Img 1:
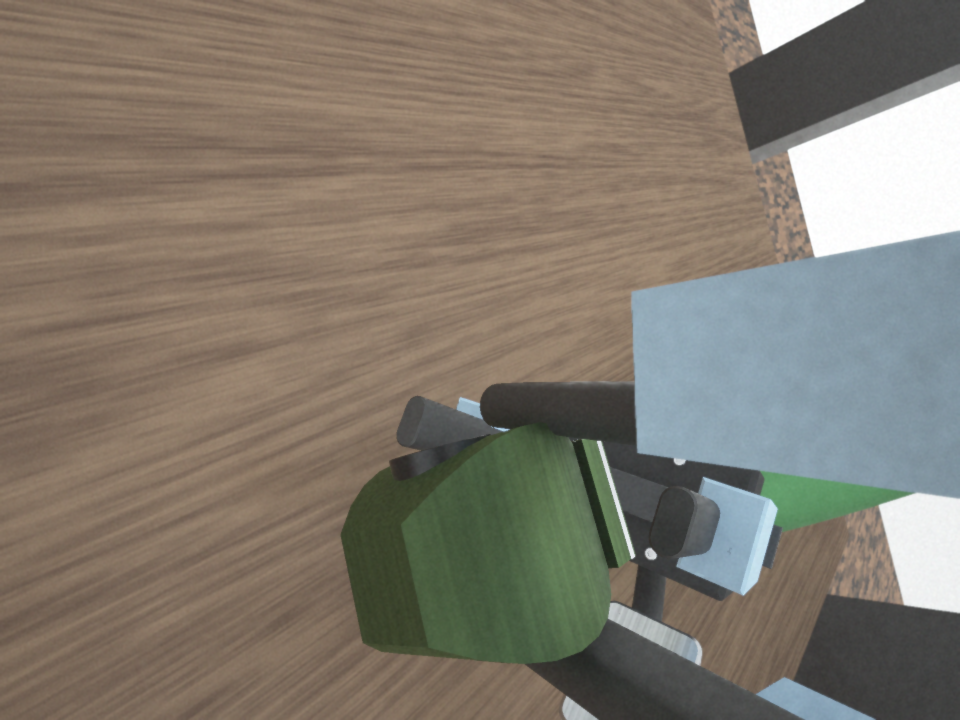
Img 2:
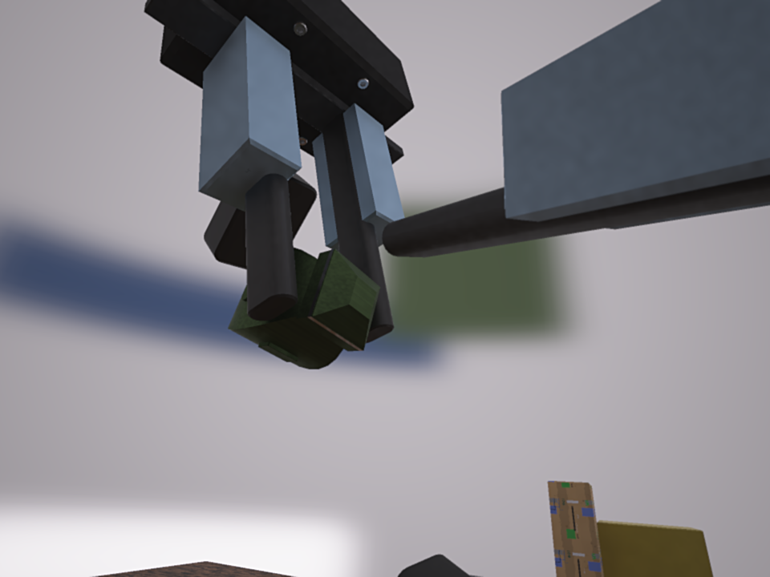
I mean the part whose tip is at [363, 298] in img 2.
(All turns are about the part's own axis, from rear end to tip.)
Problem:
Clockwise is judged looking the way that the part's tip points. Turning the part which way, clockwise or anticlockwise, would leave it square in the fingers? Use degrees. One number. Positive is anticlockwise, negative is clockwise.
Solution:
-15
